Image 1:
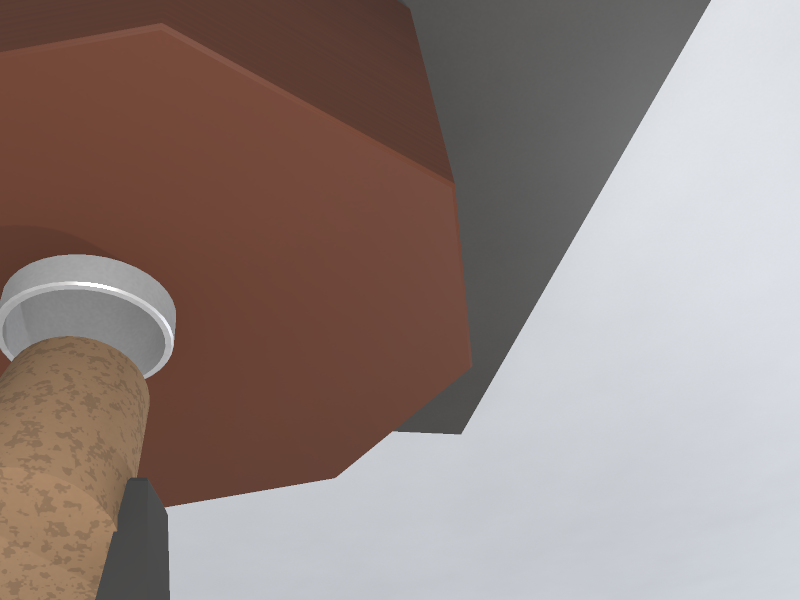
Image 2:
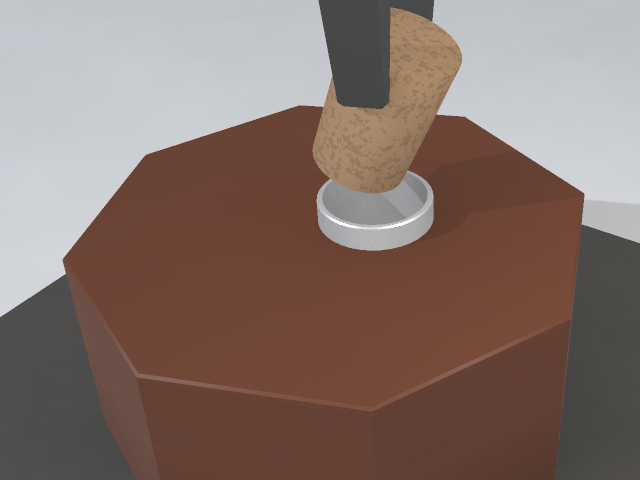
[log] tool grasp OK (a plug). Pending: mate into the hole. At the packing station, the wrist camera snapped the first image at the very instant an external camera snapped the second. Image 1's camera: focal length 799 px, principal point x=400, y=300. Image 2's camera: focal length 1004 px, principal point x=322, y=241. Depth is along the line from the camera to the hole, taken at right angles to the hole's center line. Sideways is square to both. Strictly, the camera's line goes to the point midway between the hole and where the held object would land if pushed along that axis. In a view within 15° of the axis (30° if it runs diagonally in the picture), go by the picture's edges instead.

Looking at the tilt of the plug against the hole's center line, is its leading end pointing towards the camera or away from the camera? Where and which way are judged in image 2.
Away

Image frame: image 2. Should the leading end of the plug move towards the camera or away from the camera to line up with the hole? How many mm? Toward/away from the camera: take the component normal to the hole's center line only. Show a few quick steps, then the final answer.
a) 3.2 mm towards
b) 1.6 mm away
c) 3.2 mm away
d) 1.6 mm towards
Image 2: leading end at x=358, y=160, hole at x=374, y=195
Image 1: leading end at x=77, y=396, hole at x=86, y=341
Let g be the gap along the axis, d the offset away from image 2's camera, and s the offset to the right in image 2
s ≈ -3.6 mm
In image 2 it looks 8.9 mm out along the axis: 0.84 g + 0.54 d = 8.9
In image 1 it looks 0.2 mm across the axis (right is positive): -0.72 d - 0.69 s = 0.2
Solving: g = 8.6 mm, d = 3.2 mm
=> a

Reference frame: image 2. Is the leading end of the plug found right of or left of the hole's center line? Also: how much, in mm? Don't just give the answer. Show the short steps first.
Leading end at x=358, y=160, hole at x=374, y=195
Gap along the axis ≈ 8.5 mm
Pushed straight in, it lands at x=360, y=189
Its miss has a component of 14.2 px left
Scale that way ≈ 3.91 px/mm
Offset = 14.2 / 3.91 = 3.6 mm
=> 3.6 mm left

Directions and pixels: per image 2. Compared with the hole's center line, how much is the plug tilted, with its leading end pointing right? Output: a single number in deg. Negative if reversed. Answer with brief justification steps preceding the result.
Leading end at x=358, y=160
30 mm back along its center line: x=396, y=63
If it were straight, that would be at x=353, y=50
The difference has a component of 42.4 px right
At about 4.29 px/mm, that's 42.4 / 4.29 = 9.9 mm
Its tail end leans asin(9.9 / 30) = 19° that way, so its leading end points left
=> -19
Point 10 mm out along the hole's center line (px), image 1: x=77, y=387
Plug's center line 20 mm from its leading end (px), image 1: x=46, y=471
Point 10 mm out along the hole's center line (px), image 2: x=373, y=161
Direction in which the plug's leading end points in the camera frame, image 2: [-0.27, 0.69, 0.67]
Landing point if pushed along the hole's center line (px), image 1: x=84, y=357

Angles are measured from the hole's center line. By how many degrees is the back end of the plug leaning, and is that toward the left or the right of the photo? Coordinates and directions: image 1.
7°, toward the left.
